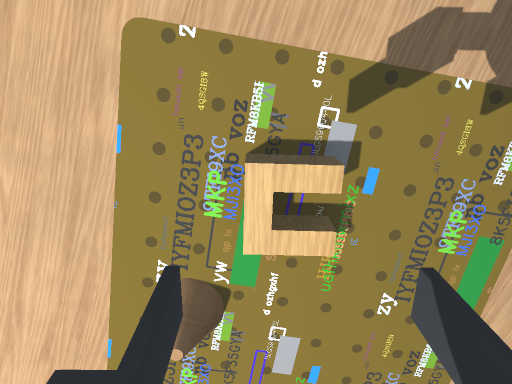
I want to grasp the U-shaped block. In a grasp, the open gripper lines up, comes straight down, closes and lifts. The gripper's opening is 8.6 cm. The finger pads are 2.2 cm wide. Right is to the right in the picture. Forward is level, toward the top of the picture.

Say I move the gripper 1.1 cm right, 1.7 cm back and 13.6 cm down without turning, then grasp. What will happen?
It's held firmly, and lifts cleanly.
